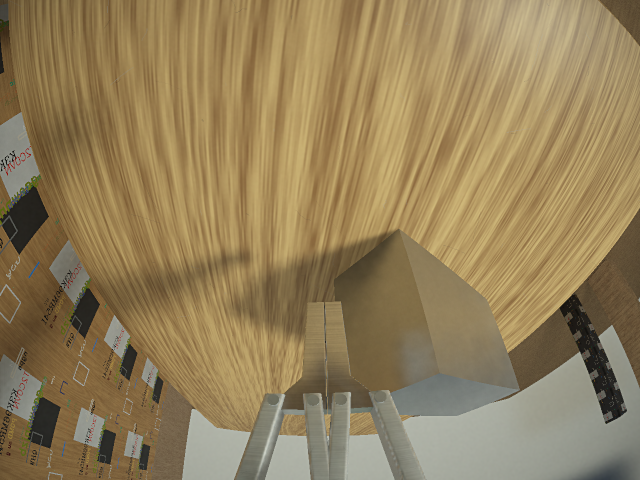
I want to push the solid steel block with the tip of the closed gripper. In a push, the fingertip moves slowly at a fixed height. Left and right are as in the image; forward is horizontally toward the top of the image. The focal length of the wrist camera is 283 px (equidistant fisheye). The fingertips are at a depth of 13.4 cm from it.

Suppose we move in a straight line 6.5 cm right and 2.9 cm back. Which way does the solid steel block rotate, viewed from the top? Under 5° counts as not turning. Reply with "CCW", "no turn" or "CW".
CW
